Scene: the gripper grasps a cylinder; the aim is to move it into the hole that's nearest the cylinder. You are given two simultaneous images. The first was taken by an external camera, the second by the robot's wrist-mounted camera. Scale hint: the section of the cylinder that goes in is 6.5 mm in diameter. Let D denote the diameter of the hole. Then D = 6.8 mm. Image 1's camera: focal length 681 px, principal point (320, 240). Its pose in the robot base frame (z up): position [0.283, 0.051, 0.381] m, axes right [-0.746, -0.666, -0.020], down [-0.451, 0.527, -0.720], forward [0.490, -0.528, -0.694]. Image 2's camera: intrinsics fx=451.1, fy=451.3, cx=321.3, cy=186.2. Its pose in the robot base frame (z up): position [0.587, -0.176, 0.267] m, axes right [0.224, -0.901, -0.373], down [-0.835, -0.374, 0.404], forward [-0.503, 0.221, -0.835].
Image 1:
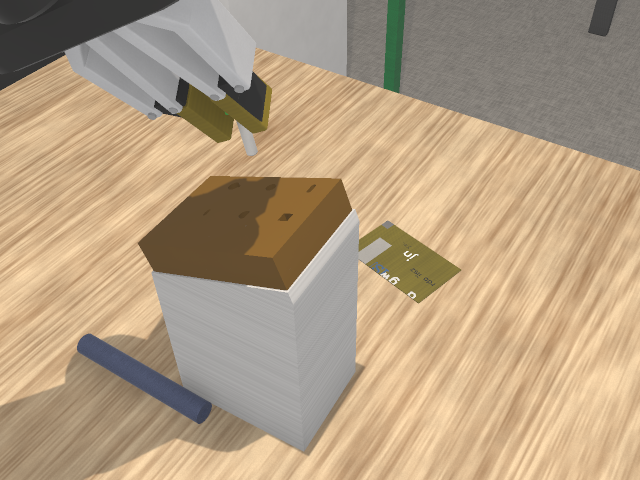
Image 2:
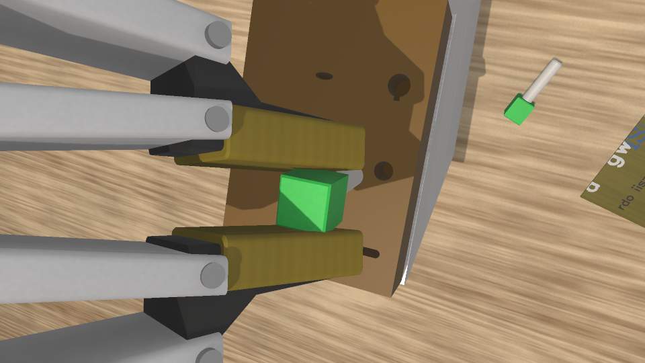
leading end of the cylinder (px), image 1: (252, 153)
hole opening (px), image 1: (270, 187)
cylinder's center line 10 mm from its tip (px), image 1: (247, 138)
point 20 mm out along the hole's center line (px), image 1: (258, 158)
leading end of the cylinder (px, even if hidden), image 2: (353, 175)
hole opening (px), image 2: (383, 171)
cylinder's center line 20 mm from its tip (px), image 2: (332, 187)
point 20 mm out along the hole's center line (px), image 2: (369, 173)
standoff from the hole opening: 25 mm
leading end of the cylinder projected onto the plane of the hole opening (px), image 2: (372, 171)
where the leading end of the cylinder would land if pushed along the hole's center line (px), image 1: (268, 190)
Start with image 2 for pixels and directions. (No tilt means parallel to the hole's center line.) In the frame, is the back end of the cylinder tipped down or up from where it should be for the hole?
down
